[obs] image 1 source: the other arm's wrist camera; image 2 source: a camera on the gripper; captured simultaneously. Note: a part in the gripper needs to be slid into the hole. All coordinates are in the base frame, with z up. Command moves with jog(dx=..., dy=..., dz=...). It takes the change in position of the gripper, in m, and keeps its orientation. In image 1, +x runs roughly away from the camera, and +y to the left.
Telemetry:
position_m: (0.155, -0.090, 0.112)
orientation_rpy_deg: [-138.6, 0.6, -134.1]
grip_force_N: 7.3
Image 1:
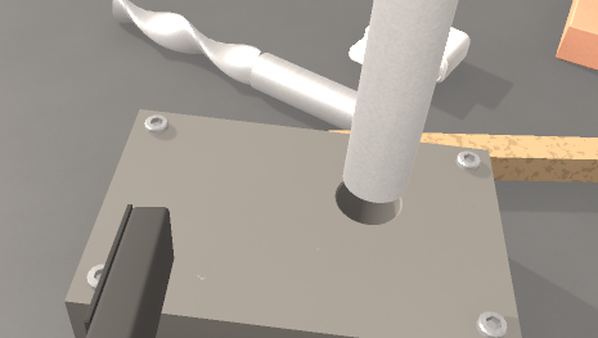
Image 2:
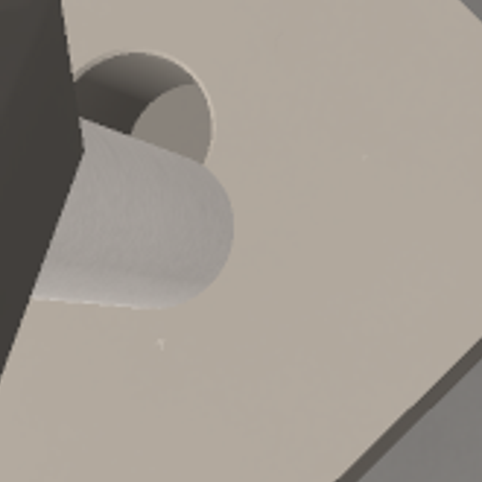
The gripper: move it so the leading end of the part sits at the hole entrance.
jog(dx=0.011, dy=-0.002, dz=-0.017)
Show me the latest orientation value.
[-138.6, 0.6, -134.1]
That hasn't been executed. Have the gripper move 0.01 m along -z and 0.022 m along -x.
jog(dx=-0.022, dy=0.000, dz=-0.010)
